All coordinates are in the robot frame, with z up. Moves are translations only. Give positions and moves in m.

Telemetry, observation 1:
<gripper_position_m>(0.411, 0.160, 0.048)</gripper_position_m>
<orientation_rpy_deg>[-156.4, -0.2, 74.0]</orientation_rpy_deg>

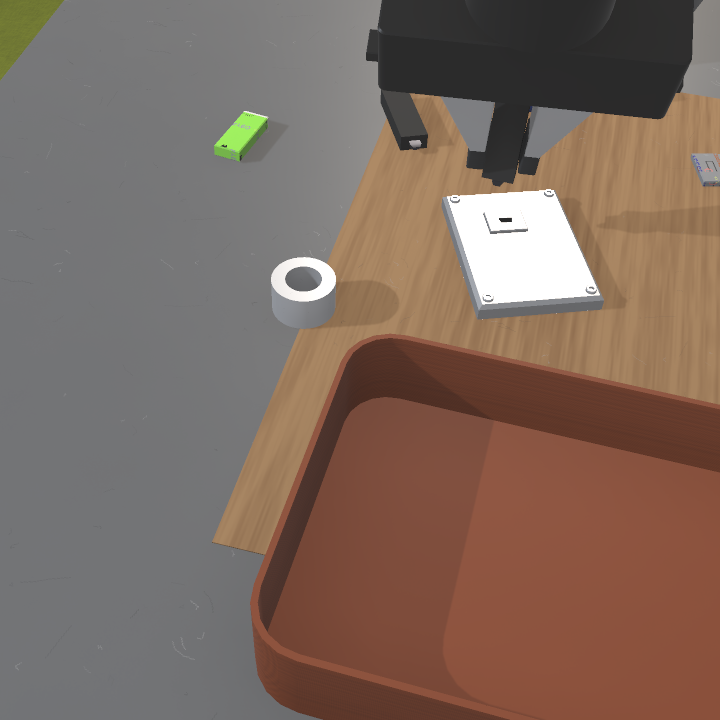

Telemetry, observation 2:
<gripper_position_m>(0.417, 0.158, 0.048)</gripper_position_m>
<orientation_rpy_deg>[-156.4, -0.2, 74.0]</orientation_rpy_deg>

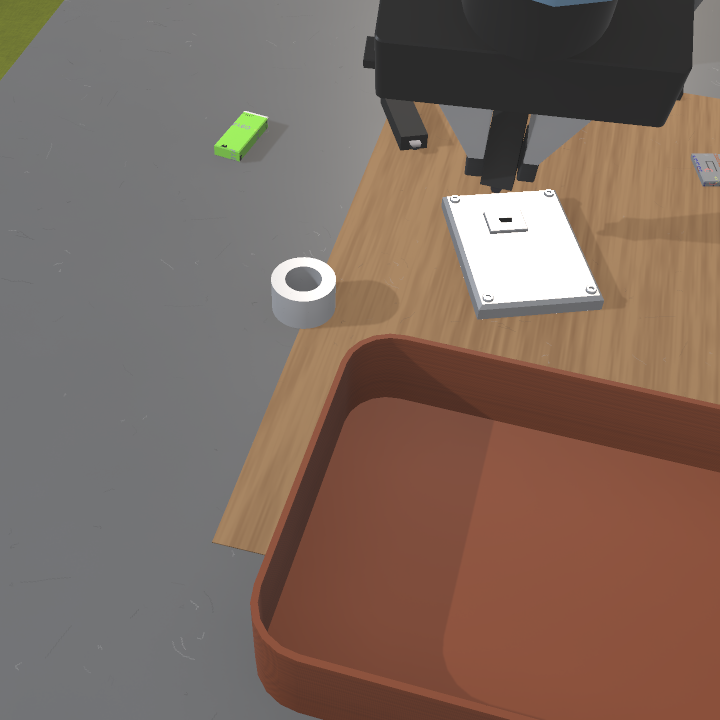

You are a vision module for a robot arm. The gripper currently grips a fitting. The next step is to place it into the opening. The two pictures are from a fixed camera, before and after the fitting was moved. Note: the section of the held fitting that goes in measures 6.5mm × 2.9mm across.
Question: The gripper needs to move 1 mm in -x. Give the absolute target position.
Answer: (0.416, 0.158, 0.048)
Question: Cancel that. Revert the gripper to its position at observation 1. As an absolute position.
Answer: (0.411, 0.160, 0.048)
